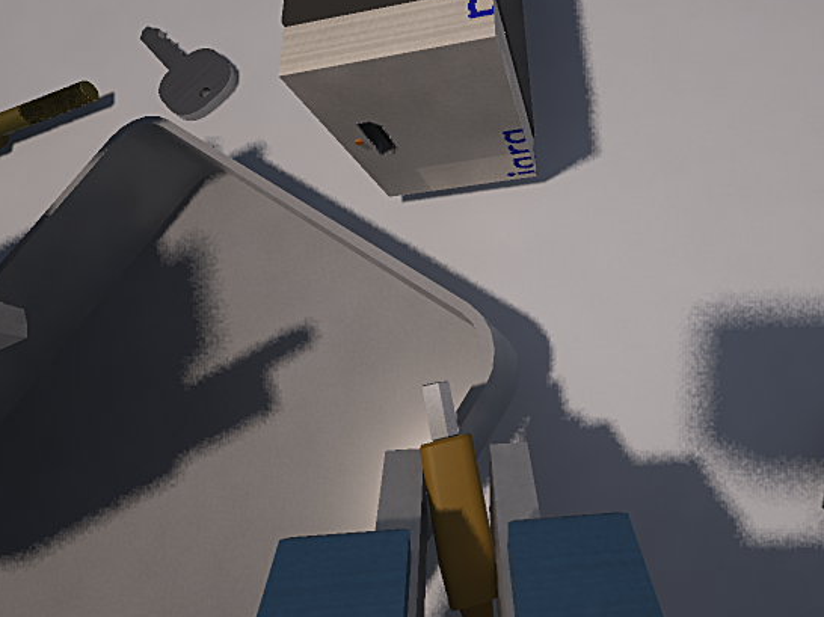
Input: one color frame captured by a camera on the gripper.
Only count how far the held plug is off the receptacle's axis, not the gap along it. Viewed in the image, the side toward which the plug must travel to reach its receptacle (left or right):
Left
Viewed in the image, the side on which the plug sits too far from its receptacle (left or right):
Right
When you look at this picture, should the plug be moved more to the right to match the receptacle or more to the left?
left
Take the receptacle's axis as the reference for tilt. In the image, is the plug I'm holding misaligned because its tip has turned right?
No
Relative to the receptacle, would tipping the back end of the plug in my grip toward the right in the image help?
No
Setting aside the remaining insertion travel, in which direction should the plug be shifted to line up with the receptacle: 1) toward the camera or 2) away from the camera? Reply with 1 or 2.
2
